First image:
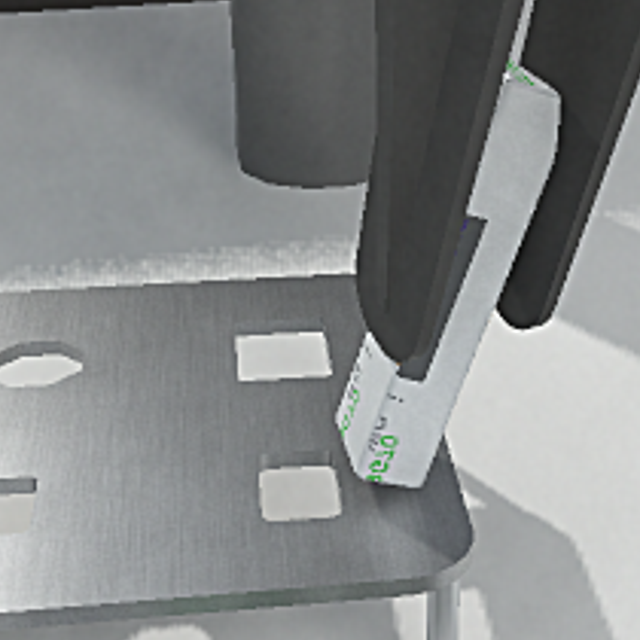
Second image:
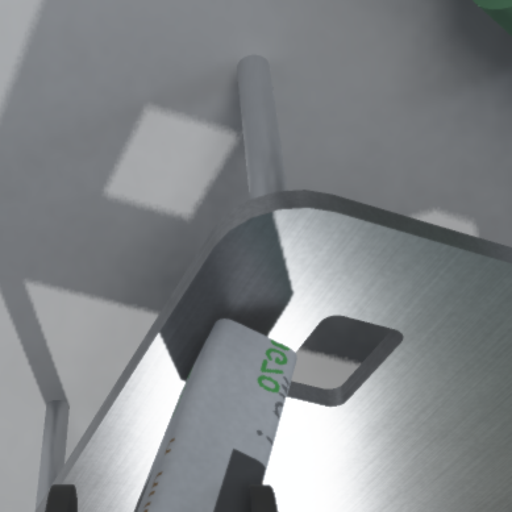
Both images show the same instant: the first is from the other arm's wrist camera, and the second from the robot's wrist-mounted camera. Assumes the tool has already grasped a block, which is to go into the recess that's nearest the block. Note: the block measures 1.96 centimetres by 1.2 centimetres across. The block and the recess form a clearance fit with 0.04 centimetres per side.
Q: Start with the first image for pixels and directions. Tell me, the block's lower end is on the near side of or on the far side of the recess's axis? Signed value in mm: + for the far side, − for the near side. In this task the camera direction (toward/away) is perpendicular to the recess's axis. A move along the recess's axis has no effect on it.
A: 5.3
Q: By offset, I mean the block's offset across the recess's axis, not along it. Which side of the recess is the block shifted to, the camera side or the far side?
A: The far side, 5.3 mm.
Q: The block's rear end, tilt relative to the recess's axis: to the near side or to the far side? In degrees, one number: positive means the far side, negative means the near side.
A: 2
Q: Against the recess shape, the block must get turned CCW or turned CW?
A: CW
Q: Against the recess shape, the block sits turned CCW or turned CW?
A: CCW
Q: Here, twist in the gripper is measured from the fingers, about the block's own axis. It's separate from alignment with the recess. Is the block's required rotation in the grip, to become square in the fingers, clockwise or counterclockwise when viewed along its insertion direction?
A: Counterclockwise
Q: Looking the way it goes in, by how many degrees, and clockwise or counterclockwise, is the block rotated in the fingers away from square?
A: It's rotated 17° clockwise away from square.
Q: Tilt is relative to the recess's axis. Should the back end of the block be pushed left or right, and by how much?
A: Left, 19°
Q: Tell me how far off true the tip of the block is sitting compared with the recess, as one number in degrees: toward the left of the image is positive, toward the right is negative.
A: 19°
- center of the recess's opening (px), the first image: [299, 484]
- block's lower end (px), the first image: [377, 453]
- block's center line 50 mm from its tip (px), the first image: [481, 184]
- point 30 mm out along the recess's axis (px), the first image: [293, 320]
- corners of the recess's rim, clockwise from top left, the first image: [257, 454], [332, 449], [343, 516], [262, 522]
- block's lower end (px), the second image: [237, 372]
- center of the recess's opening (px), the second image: [333, 363]
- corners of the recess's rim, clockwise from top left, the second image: [328, 311], [409, 333], [339, 409], [263, 391]
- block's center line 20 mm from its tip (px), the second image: [198, 490]
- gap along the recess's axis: 2.1 mm
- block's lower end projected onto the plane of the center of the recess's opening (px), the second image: [236, 359]
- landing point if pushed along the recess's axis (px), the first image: [377, 464]
